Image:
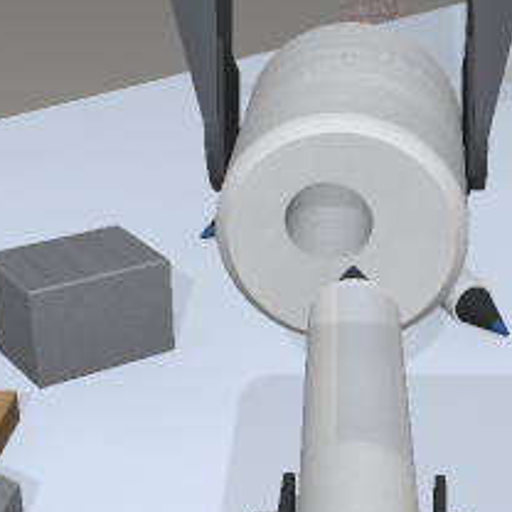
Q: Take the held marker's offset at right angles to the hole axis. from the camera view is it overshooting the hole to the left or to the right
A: to the right

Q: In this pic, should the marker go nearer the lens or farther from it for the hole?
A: Nearer

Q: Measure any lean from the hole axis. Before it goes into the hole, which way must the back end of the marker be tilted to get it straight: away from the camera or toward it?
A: The back end must be tilted 6° away from the camera.

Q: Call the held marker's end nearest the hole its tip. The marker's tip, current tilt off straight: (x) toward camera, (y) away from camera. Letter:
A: y

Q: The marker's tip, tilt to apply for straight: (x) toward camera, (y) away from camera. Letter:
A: x

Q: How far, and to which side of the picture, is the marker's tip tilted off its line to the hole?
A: 2° to the left

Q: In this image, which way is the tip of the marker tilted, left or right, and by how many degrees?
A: Left, 2 degrees

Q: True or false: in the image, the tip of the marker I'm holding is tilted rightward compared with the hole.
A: False
